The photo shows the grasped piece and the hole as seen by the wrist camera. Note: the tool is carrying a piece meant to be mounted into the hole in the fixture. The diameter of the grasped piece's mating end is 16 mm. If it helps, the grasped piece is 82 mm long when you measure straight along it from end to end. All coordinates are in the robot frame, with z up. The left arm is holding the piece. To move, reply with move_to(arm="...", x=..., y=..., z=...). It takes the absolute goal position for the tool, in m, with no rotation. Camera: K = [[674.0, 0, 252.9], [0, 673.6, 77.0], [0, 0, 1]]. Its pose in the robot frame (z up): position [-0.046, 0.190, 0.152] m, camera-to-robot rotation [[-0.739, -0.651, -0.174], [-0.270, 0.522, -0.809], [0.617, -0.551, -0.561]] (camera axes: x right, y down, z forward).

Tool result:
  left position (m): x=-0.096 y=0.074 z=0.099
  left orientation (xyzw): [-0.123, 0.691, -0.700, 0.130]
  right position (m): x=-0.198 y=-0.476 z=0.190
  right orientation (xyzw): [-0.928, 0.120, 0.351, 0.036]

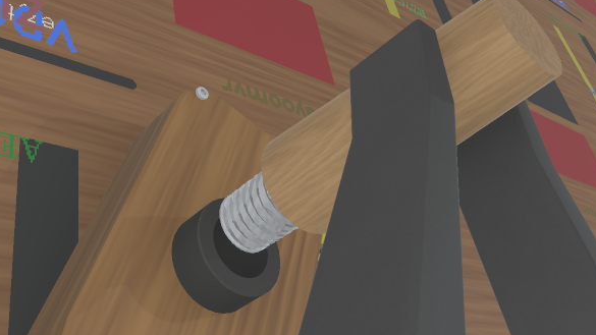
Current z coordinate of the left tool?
0.099 m
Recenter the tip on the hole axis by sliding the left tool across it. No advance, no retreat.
move_to(arm="left", x=-0.098, y=0.080, z=0.099)
